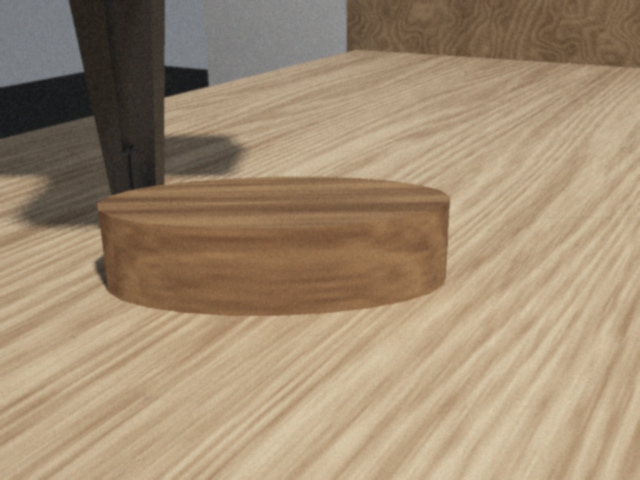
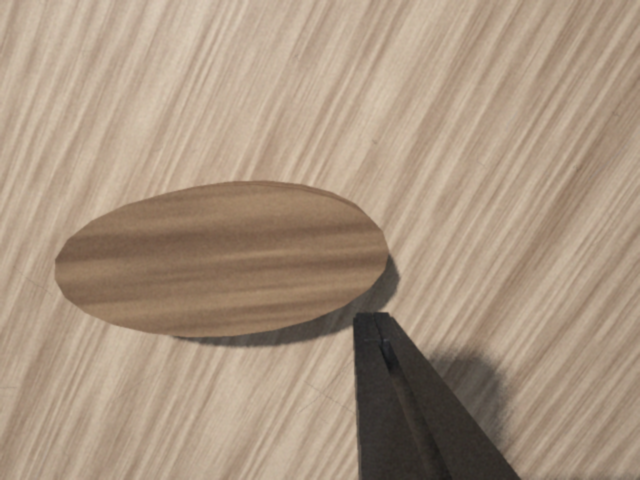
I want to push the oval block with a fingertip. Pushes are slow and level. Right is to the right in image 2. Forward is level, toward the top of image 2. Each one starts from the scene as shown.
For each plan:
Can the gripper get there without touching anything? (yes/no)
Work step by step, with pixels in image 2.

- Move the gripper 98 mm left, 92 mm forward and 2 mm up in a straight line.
Path of the gripper's tip: [372, 329] to [77, 70]
Height above the table: 14 mm to 16 mm
After 10 mm, a finger hits the oval block at [333, 309].
Answer: no

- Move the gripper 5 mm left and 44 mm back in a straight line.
Path of the gripper's tip: [372, 329] to [357, 429]
Height above the table: 14 mm to 14 mm
Nothing is in the way.
Answer: yes
